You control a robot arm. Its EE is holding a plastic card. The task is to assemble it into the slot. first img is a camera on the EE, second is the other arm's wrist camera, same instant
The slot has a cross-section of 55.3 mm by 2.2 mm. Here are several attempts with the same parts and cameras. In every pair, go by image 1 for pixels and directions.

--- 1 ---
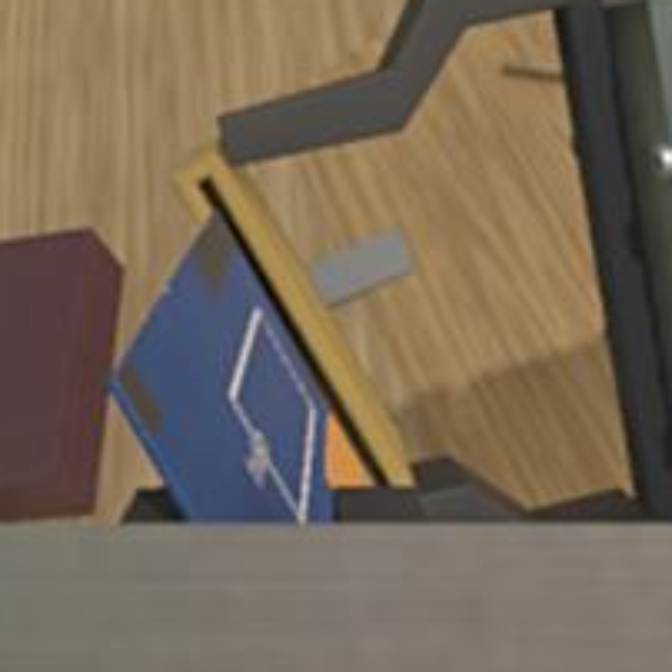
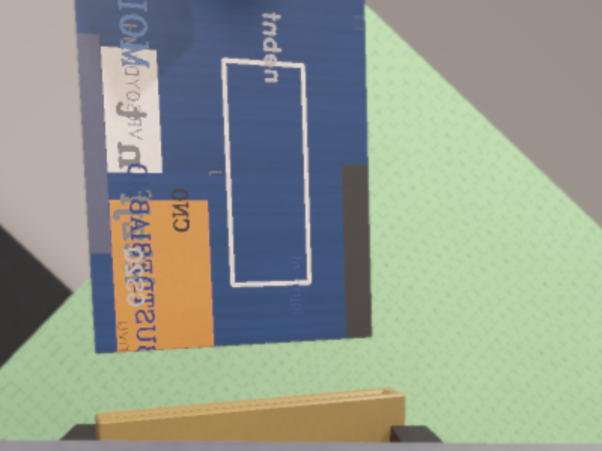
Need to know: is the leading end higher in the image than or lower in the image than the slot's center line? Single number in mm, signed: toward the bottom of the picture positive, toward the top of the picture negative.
+3

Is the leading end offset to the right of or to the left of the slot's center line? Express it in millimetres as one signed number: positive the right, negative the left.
+1

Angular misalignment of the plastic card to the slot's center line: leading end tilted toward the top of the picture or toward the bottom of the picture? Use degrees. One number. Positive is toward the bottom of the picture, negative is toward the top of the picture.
-2

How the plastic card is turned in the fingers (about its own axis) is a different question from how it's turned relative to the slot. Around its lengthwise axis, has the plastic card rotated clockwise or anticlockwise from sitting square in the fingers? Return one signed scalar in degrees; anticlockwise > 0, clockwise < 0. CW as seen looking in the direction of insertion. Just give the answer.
+28

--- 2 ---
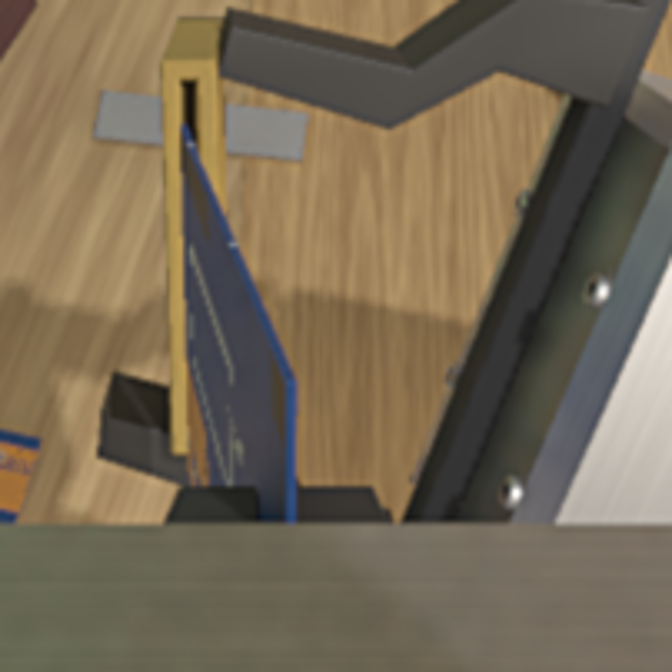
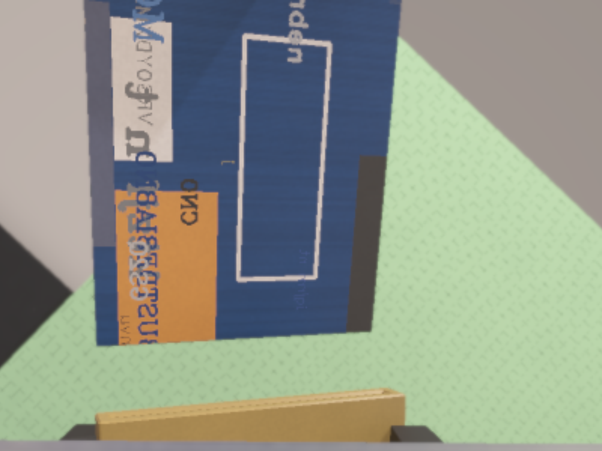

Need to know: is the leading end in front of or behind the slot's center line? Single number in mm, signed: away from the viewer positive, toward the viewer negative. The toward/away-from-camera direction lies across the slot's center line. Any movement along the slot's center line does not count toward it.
+3

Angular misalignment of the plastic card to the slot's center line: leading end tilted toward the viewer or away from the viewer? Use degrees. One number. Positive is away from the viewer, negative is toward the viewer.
+2

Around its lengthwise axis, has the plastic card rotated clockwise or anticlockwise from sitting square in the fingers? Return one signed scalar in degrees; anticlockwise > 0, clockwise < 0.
0
